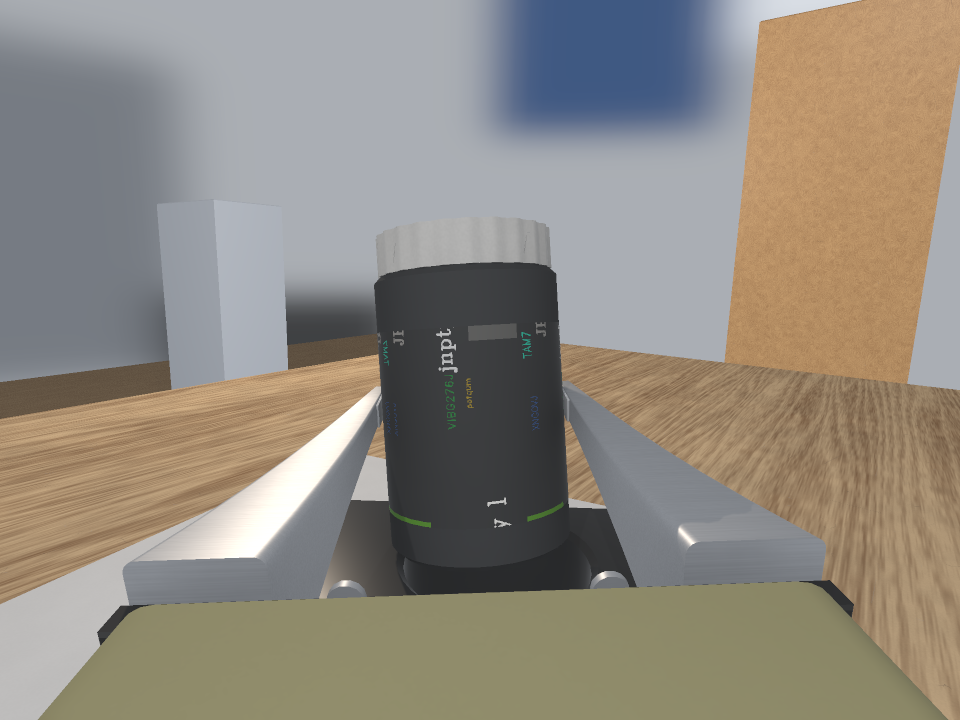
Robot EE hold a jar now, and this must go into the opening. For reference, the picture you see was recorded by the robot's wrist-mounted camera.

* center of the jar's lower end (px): (481, 536)
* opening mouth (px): (497, 556)
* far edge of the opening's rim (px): (497, 514)
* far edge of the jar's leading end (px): (483, 510)
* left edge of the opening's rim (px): (404, 552)
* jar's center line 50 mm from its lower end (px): (471, 380)
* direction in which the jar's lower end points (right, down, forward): [0.06, 1.00, 0.04]
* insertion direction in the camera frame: [-0.02, 0.98, 0.18]
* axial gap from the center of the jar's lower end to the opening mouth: 4.3 mm
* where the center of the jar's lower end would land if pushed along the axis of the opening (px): (480, 548)
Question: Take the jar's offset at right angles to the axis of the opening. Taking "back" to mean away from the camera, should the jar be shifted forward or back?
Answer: forward
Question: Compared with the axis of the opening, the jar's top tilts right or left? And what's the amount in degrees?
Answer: left, 5°
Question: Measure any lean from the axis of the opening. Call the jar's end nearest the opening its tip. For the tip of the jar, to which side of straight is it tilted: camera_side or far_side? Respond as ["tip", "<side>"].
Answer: ["tip", "camera_side"]
